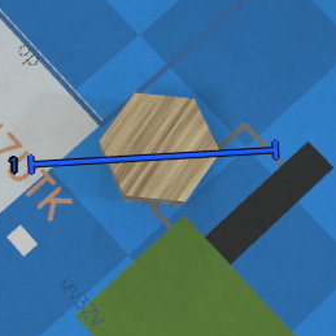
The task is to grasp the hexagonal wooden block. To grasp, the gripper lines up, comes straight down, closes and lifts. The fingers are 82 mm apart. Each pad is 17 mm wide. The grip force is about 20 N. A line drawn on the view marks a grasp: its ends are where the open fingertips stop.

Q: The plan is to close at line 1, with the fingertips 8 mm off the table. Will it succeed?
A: Yes.
